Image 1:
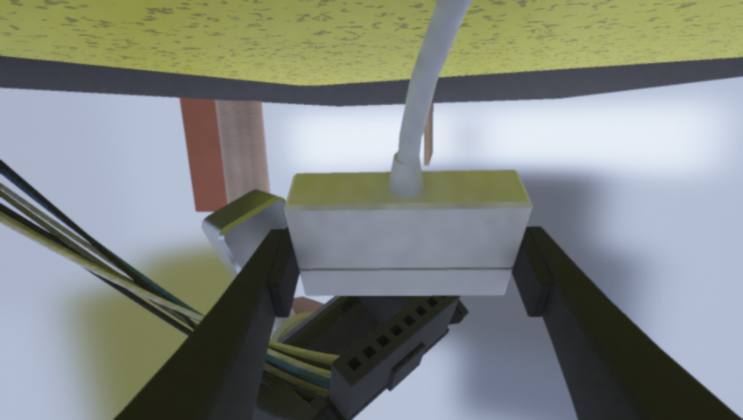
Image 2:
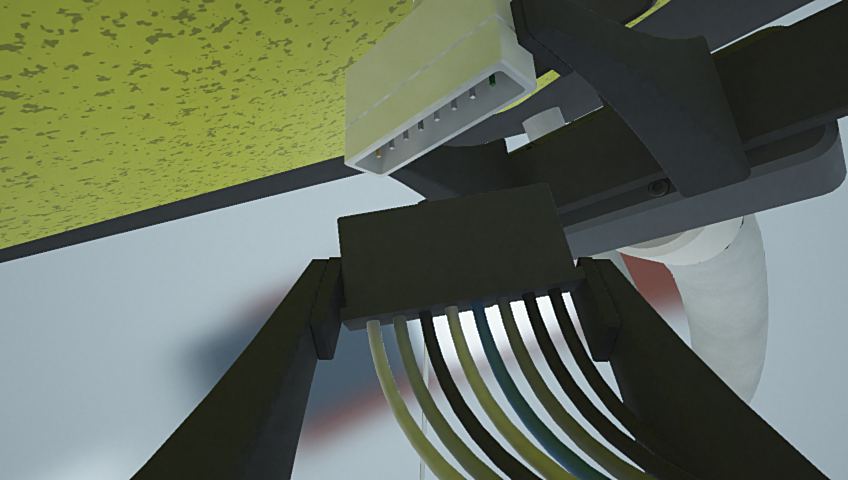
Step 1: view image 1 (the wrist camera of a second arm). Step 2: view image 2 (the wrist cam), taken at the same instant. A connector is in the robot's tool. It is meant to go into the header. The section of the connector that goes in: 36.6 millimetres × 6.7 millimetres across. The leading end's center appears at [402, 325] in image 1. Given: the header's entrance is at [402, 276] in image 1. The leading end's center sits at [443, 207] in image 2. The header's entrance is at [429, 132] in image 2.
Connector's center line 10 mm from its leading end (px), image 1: [396, 348]
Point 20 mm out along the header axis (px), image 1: [401, 328]
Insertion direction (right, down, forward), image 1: [-0.03, -0.75, -0.66]
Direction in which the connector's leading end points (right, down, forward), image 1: [0.11, -0.76, -0.64]
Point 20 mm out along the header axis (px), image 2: [435, 234]
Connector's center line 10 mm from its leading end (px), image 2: [454, 259]
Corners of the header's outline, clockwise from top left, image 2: [352, 164], [499, 69], [527, 90], [380, 175]
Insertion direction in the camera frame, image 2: [-0.05, -0.94, 0.33]
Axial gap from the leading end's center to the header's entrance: 14 mm
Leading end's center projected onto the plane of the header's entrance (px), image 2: [438, 137]
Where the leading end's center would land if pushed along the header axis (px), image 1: [404, 286]
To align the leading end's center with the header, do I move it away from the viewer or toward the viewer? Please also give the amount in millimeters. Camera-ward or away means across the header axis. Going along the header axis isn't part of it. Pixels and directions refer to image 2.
2 mm toward
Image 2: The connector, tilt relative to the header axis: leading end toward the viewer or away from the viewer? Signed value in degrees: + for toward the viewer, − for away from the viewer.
-4
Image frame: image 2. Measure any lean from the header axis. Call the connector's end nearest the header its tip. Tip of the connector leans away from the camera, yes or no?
Yes
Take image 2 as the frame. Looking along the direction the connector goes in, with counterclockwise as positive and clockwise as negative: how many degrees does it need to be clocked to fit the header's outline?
44°
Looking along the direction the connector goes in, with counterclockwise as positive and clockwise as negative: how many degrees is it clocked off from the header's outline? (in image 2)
-44°
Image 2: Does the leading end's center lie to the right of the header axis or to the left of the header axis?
Right
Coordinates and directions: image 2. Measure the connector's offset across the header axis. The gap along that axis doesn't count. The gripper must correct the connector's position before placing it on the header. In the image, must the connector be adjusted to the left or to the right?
To the left
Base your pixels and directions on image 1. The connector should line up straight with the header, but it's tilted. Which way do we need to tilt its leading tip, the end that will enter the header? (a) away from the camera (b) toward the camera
b
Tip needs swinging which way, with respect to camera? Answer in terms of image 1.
Toward the camera.
